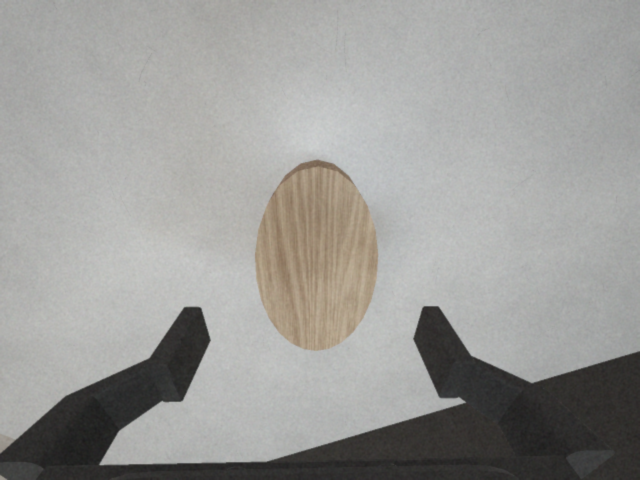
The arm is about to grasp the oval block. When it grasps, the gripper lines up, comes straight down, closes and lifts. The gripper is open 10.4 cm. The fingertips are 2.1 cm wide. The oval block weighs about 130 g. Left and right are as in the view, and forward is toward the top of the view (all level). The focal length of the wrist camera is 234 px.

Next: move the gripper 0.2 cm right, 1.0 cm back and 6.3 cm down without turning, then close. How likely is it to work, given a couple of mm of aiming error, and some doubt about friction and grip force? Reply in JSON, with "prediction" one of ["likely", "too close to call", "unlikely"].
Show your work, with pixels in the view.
Open fingertips: (247, 267) and (384, 268)
Their height above the table: 0.6 cm
Way in: clear.
The fingers overlap it by 1.7 cm from their tips.
Width at the pads: 8.2 cm
Once gripped, the pads press on it head-on.
Weight: about 130 g
Center of mass: (316, 268), 0.3 cm horizontally from the middle of where it's gripped
The pads can hold that.
Answer: {"prediction": "likely"}
